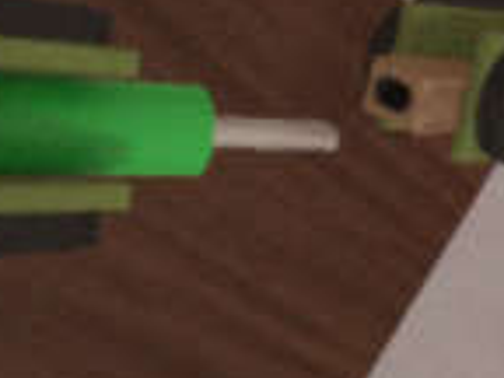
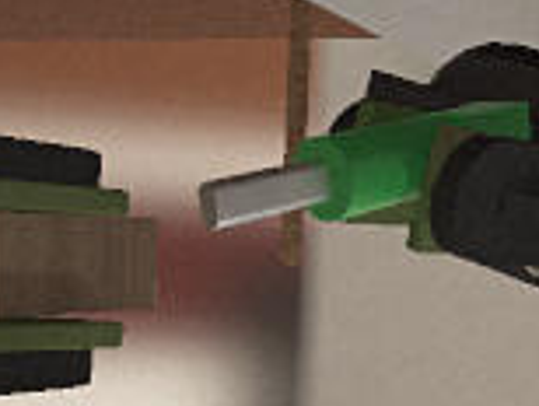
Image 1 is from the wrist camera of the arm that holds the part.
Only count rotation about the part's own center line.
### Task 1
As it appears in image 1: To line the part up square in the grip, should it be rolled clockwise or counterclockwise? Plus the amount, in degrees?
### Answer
counterclockwise, 14 degrees

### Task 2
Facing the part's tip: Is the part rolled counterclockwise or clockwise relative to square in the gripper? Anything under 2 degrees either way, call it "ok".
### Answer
counterclockwise
